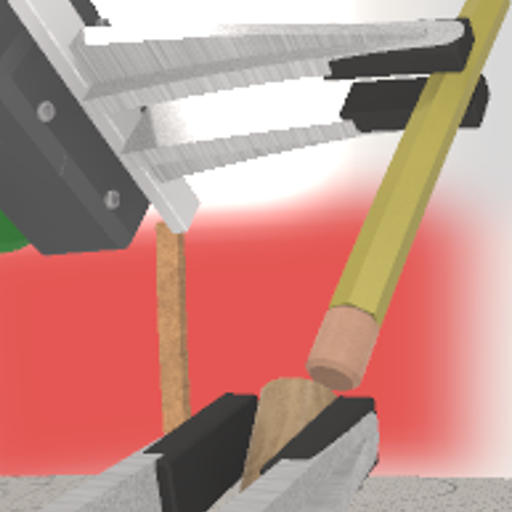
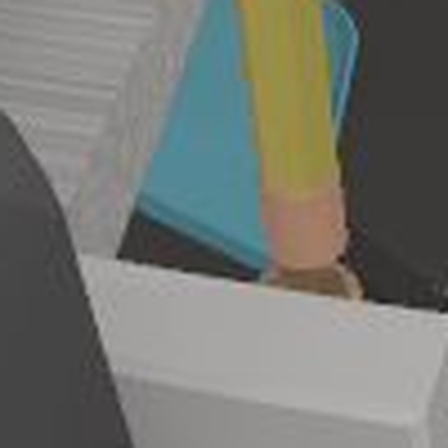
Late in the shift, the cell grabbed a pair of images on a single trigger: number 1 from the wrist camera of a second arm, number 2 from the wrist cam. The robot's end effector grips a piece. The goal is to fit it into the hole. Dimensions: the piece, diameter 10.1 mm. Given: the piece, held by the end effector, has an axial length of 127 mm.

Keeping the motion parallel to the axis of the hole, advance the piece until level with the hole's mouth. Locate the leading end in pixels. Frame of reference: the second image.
[311, 267]

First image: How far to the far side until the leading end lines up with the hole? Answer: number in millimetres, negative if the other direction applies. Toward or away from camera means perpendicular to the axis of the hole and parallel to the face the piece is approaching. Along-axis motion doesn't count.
1.7

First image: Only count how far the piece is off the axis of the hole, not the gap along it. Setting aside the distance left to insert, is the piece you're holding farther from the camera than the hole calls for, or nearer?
Nearer

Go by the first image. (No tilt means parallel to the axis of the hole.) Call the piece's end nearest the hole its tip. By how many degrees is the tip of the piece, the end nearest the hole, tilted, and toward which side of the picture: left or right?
9° to the left

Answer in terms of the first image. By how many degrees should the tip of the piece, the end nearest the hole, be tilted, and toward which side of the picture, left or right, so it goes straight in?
9° to the right

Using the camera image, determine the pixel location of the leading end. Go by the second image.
[307, 248]

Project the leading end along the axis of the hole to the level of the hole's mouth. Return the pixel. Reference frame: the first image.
[327, 397]

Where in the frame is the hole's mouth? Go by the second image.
[304, 297]

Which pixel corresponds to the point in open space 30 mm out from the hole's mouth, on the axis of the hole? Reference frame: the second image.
[263, 125]

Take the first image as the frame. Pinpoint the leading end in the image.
[331, 378]

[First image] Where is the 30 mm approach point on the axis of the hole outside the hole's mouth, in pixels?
[331, 260]

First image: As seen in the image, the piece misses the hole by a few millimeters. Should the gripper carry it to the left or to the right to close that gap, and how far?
To the left, 4.4 mm

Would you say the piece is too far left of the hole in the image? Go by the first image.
No

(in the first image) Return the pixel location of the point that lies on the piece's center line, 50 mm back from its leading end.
[414, 168]

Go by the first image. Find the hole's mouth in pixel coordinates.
[301, 397]

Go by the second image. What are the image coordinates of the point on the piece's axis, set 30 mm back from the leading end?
[281, 44]

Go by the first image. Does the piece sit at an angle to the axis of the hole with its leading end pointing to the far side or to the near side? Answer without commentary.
Far side
